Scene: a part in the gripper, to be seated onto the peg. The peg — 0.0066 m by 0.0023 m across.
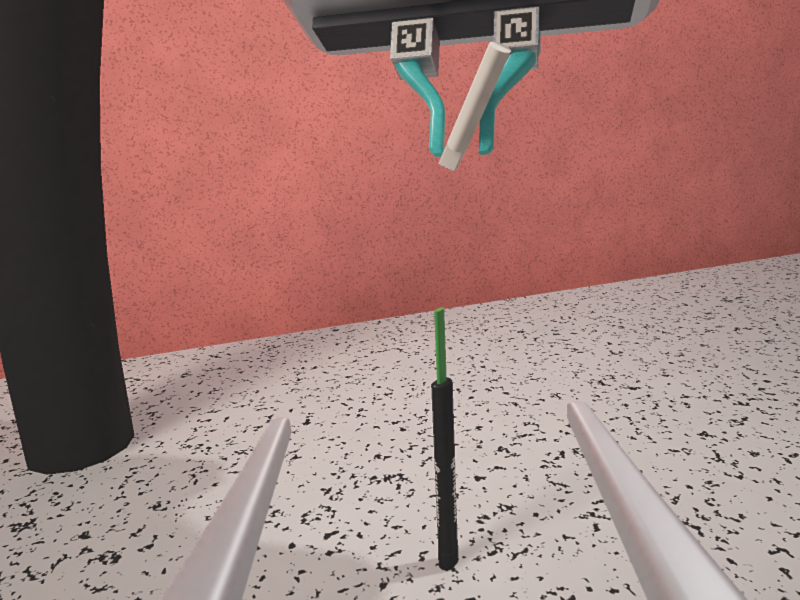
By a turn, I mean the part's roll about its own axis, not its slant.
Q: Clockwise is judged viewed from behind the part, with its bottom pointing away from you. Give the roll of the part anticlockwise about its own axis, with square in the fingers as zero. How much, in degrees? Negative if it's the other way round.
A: -4
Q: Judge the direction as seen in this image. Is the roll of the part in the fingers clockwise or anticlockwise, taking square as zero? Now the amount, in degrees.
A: clockwise, 4 degrees
